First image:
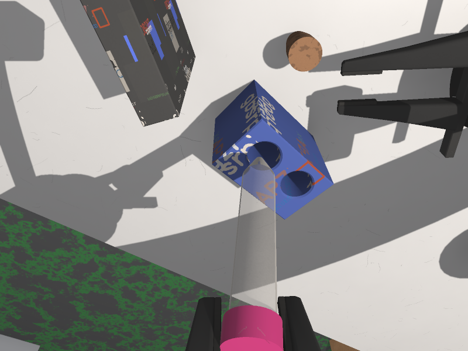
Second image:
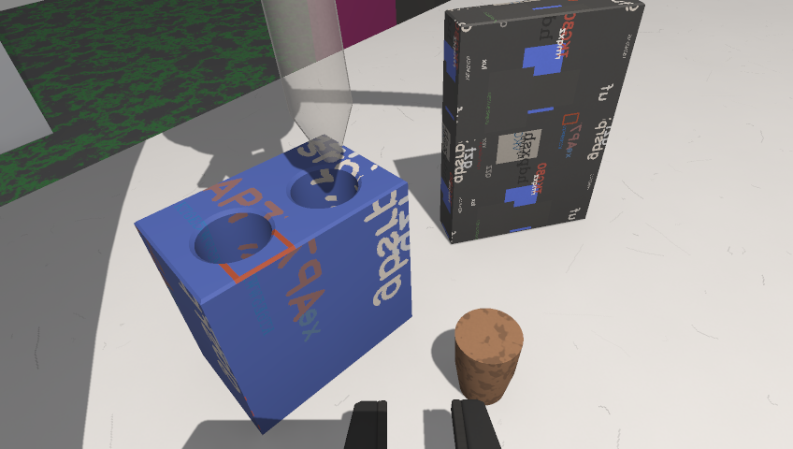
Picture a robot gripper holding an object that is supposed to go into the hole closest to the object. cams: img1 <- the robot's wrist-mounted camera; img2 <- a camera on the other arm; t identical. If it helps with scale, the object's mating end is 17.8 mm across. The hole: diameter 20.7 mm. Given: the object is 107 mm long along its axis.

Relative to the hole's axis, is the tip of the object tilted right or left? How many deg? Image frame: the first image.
right, 6°
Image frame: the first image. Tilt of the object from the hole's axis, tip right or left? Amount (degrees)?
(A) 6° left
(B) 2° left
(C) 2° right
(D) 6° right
D
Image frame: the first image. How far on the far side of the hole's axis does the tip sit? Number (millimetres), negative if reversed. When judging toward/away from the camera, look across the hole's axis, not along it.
-3.4
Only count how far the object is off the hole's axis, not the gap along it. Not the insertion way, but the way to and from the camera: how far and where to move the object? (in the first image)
3.4 mm farther from the camera
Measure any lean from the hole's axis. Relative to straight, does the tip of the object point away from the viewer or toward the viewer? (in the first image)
toward
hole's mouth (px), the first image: (263, 157)
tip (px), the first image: (259, 159)
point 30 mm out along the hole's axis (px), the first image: (268, 187)
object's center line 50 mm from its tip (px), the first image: (256, 224)
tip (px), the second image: (331, 159)
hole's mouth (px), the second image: (324, 185)
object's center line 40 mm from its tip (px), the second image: (301, 15)
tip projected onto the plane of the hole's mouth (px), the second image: (334, 178)
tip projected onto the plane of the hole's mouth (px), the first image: (258, 153)
